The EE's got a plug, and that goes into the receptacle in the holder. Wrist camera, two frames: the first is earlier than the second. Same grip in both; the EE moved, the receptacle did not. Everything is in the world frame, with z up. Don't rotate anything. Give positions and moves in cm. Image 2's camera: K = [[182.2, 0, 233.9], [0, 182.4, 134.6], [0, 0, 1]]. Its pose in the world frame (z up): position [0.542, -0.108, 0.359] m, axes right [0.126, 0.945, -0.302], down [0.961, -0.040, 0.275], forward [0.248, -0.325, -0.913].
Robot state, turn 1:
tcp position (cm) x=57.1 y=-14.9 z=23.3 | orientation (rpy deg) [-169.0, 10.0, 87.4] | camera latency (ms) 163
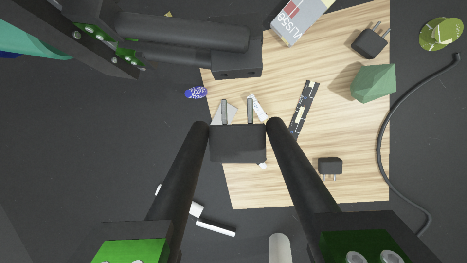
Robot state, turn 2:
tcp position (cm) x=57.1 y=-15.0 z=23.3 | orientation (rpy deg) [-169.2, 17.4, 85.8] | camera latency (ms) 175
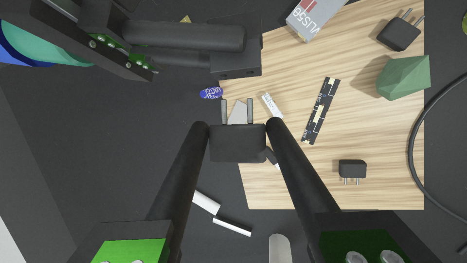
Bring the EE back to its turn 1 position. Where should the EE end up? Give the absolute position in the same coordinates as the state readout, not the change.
x=57.1 y=-14.9 z=23.3
